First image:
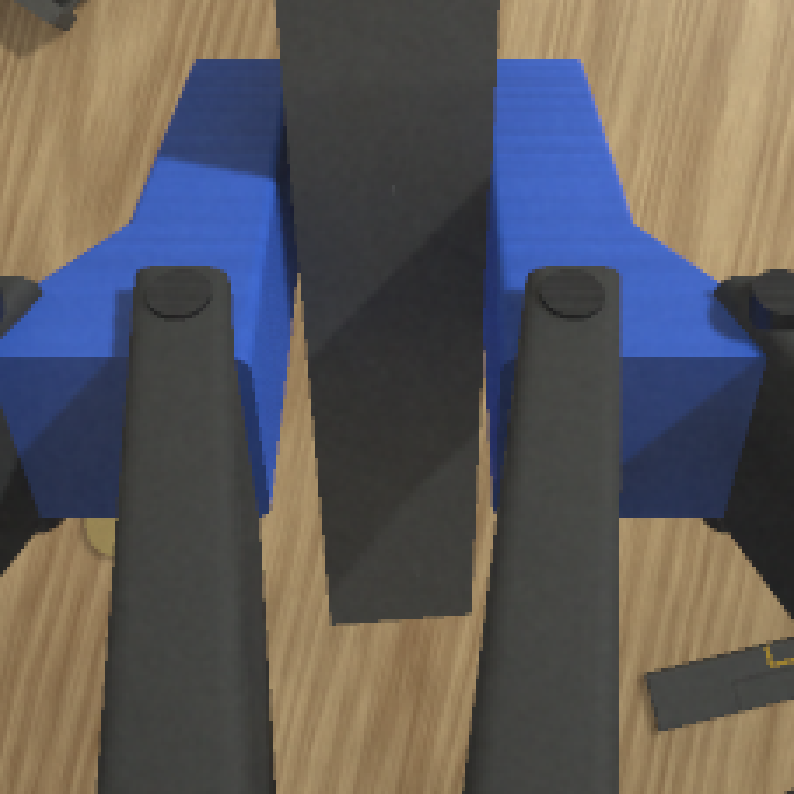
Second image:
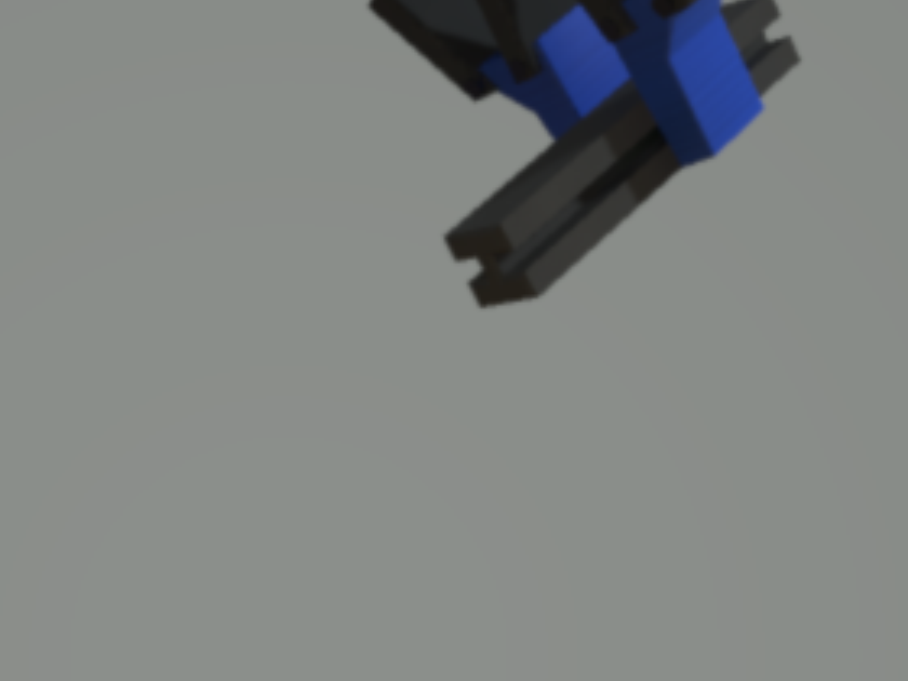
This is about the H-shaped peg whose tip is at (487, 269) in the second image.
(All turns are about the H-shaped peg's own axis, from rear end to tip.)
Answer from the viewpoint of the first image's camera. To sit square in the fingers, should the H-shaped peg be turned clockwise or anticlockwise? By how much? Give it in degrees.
clockwise, 5 deg
